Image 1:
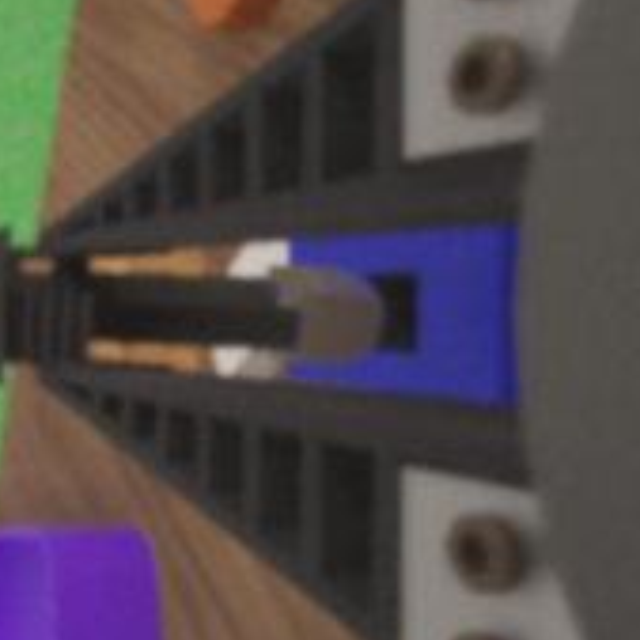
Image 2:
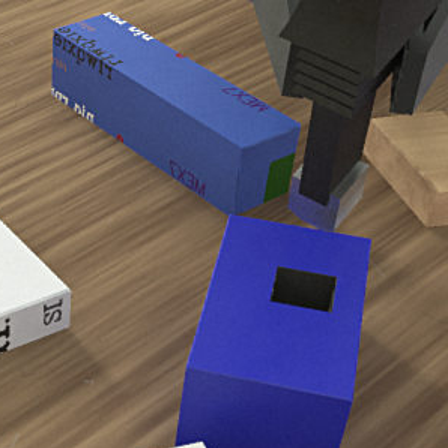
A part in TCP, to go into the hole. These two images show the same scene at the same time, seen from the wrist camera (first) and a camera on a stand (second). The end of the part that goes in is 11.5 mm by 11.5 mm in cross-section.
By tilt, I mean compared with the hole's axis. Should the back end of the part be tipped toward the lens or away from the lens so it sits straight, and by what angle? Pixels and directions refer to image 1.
Toward the lens, 16°
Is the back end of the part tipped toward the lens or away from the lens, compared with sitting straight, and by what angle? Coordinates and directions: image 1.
Away from the lens, 16°
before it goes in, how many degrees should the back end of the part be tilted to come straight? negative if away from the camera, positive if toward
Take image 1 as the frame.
+16°
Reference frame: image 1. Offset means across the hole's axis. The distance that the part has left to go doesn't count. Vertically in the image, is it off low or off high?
Low
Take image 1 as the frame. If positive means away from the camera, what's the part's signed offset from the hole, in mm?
-12.6 mm
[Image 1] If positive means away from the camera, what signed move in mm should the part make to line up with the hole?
+12.6 mm
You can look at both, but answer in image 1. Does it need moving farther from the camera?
Yes.
